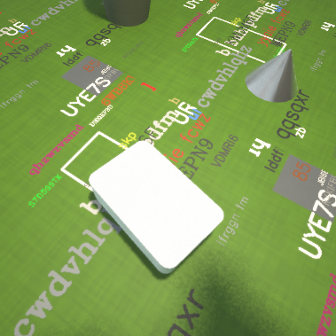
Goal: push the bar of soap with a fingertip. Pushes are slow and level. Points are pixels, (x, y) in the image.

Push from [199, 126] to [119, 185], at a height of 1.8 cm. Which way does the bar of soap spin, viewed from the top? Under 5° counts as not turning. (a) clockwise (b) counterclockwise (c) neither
b
